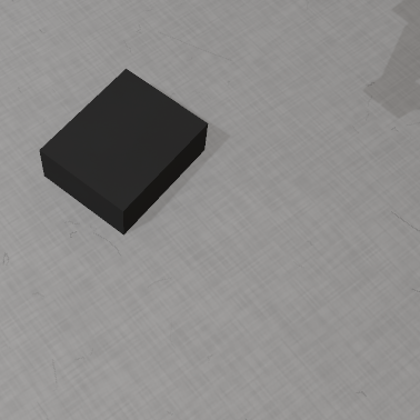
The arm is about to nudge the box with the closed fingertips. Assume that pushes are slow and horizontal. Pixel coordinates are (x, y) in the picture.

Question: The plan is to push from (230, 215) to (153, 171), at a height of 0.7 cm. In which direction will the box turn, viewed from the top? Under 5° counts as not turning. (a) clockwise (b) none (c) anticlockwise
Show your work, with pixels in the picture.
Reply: In the picture, it goes mostly left.
The center of mass is at (124, 150). Projected to the push's height, it's at (125, 154).
The push's line passes through the center of mass.
Pushing left, through the center of mass, slides it with almost no turn.
Answer: b
